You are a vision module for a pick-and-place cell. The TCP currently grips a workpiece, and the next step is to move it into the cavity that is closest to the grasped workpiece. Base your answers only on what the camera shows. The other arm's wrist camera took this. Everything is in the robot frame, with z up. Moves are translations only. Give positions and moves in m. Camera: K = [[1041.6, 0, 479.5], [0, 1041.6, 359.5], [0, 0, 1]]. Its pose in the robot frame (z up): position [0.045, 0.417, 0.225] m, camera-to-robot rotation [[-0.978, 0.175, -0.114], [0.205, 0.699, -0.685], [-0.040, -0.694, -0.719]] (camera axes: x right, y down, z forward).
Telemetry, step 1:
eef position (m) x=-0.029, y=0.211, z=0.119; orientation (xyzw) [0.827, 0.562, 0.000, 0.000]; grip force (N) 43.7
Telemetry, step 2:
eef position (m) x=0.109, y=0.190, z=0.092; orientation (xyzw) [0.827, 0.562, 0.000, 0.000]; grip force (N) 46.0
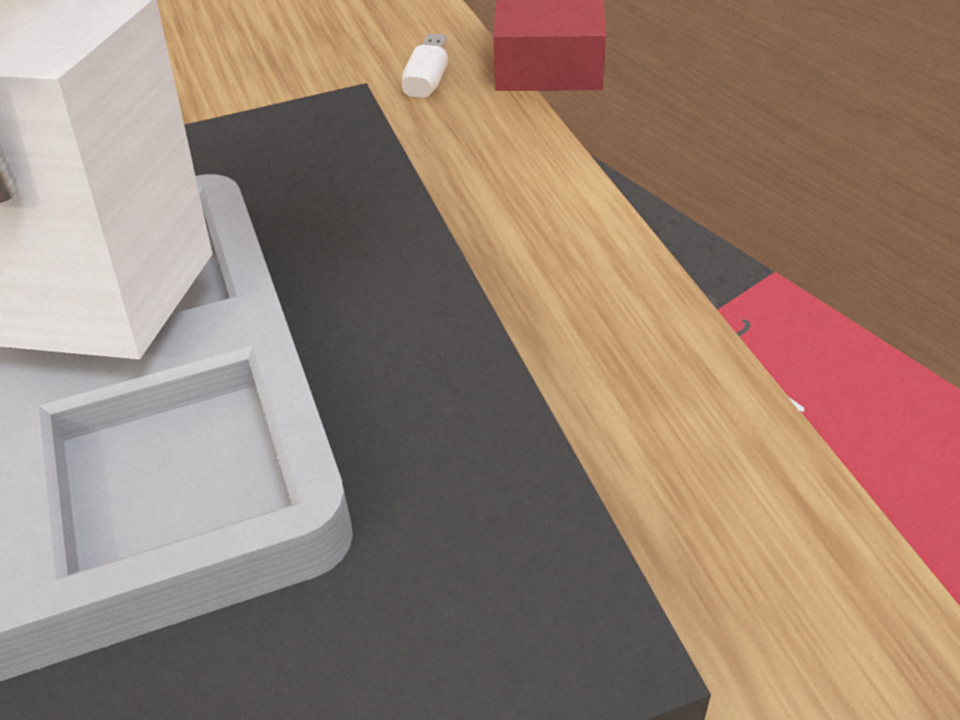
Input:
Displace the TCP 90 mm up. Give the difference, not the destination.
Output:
x=0.000, y=0.000, z=0.090
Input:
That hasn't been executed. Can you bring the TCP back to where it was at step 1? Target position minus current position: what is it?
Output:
x=-0.138, y=0.021, z=0.027
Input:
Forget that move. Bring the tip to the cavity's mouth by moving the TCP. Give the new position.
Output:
x=0.104, y=0.168, z=0.085
